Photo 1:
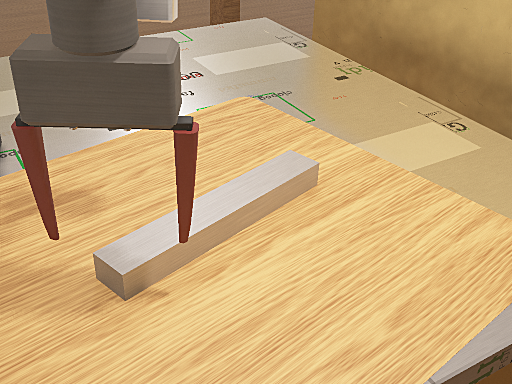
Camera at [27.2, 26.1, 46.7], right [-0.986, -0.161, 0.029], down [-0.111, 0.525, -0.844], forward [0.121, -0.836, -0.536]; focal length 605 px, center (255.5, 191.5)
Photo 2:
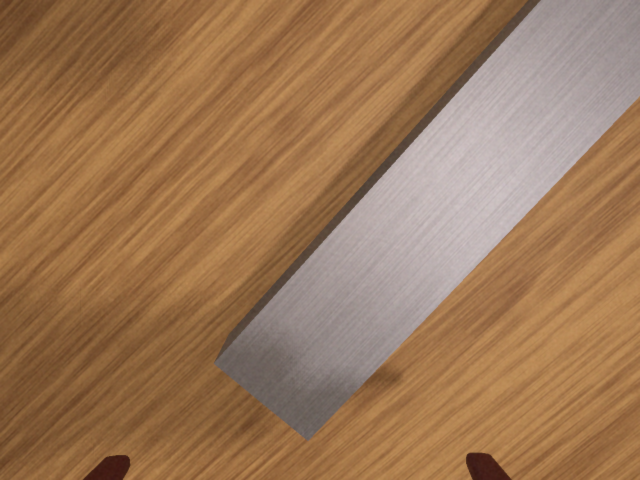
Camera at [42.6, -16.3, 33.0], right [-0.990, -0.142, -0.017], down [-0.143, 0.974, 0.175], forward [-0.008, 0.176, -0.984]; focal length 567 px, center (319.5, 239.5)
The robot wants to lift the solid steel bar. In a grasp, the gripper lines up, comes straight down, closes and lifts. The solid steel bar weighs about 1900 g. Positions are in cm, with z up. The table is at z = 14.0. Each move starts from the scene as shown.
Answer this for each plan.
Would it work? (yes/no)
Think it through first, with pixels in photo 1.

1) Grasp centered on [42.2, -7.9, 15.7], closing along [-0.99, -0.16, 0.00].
Open fingertips: [65, 274] and [181, 277]
Their height above the table: 1.7 cm
Way in: clear.
The fingers overlap it by 0.9 cm from their tips.
They meet a corner or a slope.
That's too steep for friction to hold.
Answer: no

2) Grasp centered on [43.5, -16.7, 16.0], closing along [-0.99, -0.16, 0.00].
Open fingertips: [93, 208] and [192, 210]
Their height above the table: 2.0 cm
Way in: a finger hits the solid steel bar at [197, 205].
Answer: no
